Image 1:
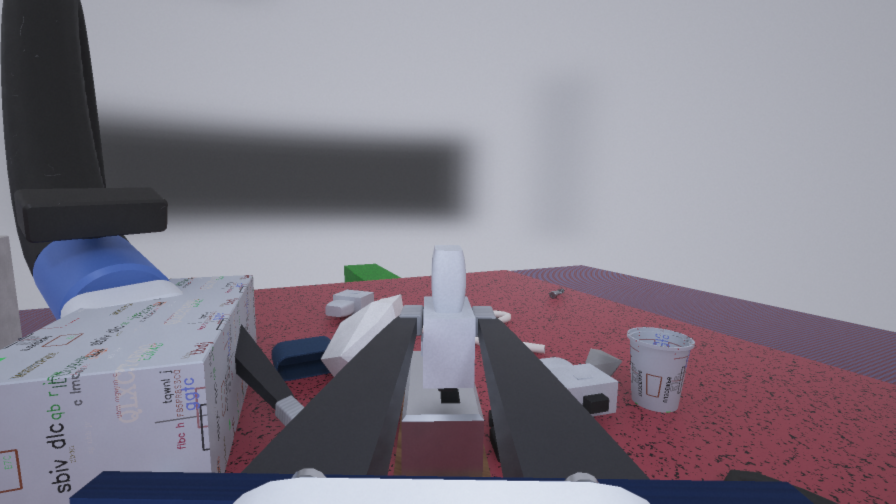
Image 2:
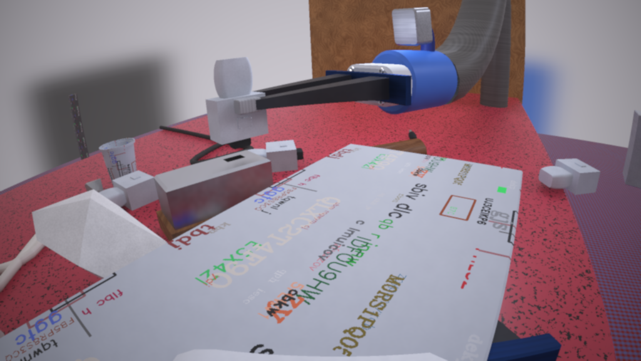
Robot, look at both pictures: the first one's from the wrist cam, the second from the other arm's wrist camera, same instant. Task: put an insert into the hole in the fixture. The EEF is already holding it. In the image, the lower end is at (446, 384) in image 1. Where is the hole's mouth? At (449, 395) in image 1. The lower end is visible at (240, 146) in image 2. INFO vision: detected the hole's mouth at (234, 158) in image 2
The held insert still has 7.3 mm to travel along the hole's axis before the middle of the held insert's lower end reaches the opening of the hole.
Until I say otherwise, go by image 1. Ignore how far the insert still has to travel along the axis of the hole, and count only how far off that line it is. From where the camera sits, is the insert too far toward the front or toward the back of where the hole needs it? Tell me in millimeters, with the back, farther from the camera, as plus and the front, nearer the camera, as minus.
-4.9 mm
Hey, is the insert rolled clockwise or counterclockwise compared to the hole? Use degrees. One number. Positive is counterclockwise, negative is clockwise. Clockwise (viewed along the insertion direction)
0.0
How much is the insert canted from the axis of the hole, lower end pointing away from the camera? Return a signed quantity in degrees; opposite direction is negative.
0.0
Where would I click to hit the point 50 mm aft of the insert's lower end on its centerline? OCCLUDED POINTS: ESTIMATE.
(447, 264)
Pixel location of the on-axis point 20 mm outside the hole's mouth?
(450, 350)
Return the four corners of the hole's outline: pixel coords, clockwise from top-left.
(440, 388), (458, 388), (460, 403), (441, 403)
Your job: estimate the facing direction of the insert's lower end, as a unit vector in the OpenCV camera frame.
[-0.01, 0.99, 0.14]
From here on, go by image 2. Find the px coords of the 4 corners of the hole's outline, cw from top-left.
(222, 159), (240, 154), (245, 157), (227, 162)
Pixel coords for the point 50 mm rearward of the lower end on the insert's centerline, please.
(232, 68)
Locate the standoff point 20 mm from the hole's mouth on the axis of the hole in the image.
(230, 128)
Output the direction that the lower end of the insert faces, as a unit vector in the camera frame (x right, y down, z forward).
[0.04, 0.92, 0.38]
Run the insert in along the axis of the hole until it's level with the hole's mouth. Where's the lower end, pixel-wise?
(241, 157)
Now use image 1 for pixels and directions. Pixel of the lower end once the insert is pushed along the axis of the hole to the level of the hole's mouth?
(446, 401)
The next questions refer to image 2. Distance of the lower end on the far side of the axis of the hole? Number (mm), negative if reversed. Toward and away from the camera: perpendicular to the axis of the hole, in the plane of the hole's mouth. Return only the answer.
0.3
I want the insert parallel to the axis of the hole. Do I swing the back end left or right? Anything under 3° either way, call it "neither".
neither
